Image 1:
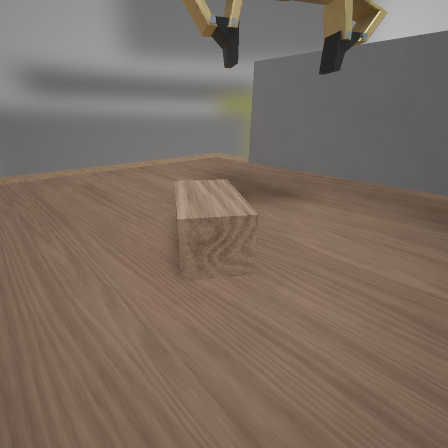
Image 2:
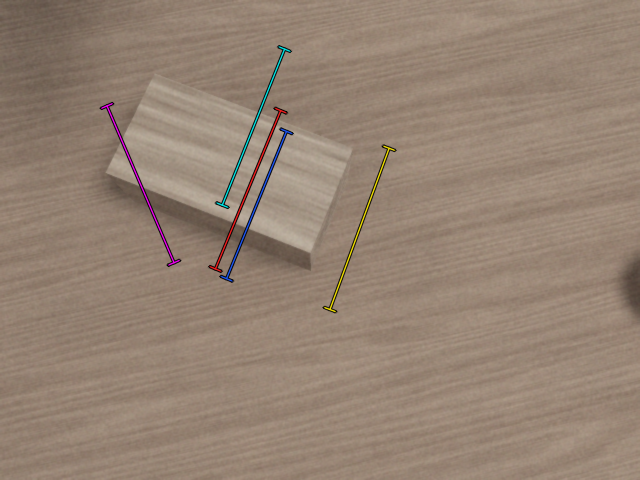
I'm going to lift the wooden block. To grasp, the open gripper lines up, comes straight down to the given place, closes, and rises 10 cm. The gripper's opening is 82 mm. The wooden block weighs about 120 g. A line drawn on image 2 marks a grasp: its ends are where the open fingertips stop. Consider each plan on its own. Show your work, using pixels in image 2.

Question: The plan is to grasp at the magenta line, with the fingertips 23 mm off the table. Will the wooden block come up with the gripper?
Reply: Open fingertips: (106, 105) and (174, 262)
Way in: clear.
The fingers overlap it by 21 mm from their tips.
They meet a corner or a slope.
That's too steep for friction to hold.
Answer: No.

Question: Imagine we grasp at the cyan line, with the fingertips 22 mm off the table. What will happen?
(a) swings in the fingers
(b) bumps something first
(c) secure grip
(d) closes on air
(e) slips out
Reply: Open fingertips: (222, 205) and (284, 49)
Way in: a finger hits the wooden block at (240, 201).
Answer: b
